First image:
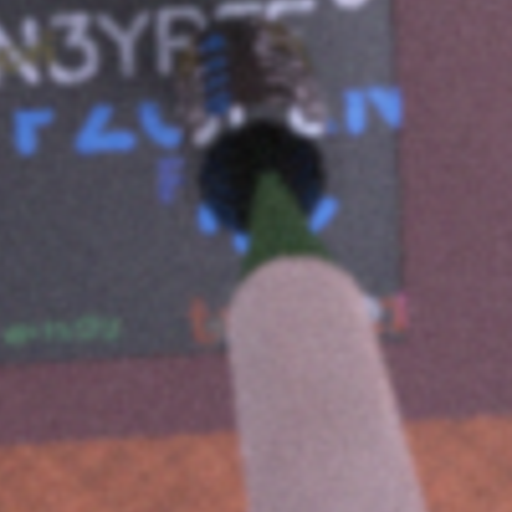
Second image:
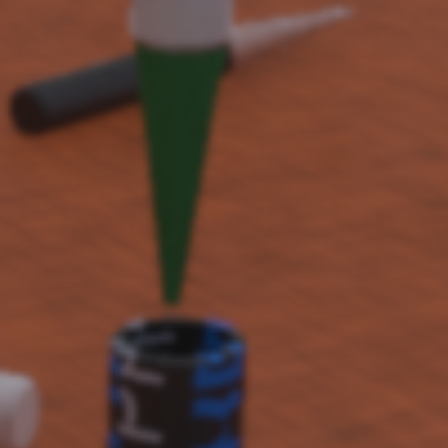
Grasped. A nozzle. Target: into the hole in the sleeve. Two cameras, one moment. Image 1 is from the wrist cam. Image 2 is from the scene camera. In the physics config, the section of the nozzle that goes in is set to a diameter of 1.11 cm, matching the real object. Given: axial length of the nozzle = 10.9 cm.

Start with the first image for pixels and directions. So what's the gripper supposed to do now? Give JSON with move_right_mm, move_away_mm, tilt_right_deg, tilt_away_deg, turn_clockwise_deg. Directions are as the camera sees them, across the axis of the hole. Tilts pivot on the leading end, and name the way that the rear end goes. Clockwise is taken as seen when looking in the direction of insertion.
{"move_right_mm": -0.7, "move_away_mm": 1.0, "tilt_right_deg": 0, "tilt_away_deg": 0, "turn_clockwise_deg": 0}
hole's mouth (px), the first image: (262, 179)
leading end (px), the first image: (269, 184)
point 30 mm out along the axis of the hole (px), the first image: (282, 296)
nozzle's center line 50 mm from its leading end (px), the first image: (315, 413)
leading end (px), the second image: (171, 303)
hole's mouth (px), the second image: (178, 338)
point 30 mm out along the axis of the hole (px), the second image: (186, 98)
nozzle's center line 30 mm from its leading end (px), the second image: (179, 61)
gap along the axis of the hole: 4.2 mm
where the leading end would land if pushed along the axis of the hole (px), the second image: (170, 336)
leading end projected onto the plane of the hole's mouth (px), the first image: (266, 169)
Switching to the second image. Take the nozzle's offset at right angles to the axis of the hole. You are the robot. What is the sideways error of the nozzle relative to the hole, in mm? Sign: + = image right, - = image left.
-1.0 mm
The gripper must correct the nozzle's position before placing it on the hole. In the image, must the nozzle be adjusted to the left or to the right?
To the right
